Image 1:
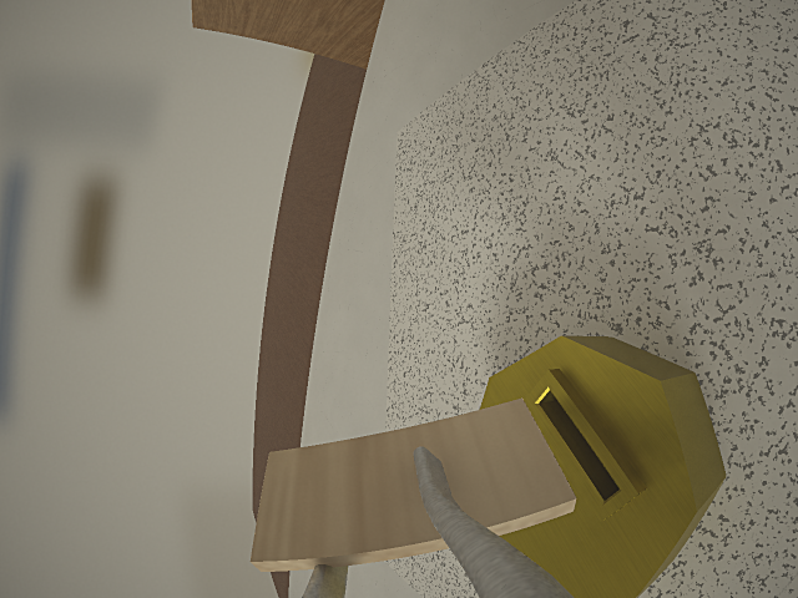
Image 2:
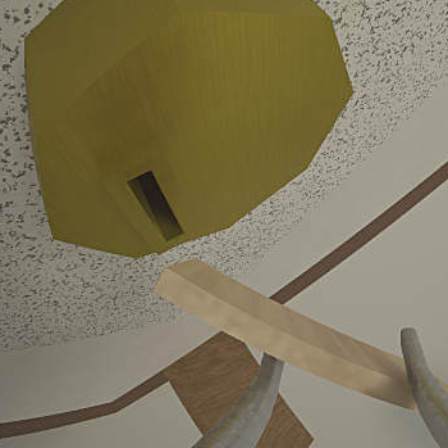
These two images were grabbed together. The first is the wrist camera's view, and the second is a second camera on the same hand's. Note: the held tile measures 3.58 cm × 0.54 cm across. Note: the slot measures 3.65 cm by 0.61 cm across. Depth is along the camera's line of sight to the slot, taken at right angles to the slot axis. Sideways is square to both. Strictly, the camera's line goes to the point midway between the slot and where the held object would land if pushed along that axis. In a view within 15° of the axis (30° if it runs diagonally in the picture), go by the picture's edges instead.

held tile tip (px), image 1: (546, 449)
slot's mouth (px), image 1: (575, 444)
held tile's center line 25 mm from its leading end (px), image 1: (449, 477)
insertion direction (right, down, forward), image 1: [0.87, 0.08, 0.49]
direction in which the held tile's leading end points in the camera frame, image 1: [0.97, -0.22, 0.01]
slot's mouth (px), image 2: (160, 213)
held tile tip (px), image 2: (177, 271)
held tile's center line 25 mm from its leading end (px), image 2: (272, 323)
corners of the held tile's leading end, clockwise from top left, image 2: (164, 266), (195, 257), (187, 274), (152, 290)
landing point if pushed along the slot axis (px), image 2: (152, 217)
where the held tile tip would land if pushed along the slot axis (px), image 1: (581, 439)
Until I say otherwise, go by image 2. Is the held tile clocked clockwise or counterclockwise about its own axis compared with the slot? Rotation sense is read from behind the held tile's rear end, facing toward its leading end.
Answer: counterclockwise
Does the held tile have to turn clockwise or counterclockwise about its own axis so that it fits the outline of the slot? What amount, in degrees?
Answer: 15° clockwise
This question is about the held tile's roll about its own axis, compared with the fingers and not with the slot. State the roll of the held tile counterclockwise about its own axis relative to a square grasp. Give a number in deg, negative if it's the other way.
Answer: -23
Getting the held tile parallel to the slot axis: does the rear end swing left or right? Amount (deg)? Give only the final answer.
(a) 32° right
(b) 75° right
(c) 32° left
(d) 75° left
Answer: c
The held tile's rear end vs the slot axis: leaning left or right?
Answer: right
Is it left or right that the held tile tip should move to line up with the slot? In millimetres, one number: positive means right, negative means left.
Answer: 2.4
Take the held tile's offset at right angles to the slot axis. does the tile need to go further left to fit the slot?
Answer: no
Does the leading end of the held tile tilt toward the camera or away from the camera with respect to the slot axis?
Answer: toward
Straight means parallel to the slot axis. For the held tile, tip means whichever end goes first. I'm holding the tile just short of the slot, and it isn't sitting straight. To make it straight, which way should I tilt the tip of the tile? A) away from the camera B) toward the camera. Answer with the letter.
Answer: A
